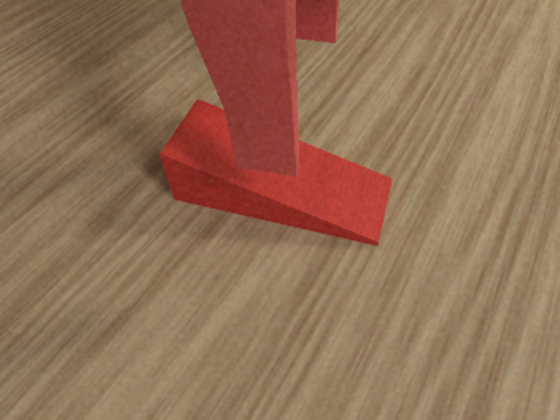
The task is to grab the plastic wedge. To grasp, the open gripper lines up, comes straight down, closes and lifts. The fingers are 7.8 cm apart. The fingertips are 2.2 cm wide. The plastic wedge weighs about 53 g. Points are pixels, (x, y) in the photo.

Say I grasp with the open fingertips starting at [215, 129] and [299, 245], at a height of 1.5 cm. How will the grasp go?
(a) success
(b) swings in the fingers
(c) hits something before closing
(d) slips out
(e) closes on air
c
